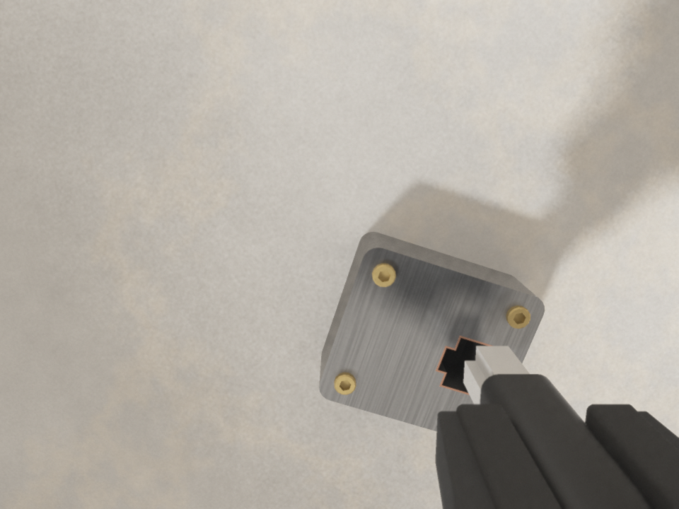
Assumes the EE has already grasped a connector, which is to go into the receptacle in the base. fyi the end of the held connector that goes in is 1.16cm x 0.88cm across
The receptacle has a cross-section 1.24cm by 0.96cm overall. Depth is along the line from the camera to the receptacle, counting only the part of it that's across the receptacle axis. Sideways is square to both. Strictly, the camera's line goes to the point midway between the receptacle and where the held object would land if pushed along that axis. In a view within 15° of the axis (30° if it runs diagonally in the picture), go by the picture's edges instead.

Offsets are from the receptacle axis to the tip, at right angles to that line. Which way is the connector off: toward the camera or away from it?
Toward the camera, 1.6 mm.
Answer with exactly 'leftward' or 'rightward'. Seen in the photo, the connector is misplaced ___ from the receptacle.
rightward
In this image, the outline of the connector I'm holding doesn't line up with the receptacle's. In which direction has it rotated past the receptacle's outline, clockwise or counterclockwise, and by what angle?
Counterclockwise, 18°.
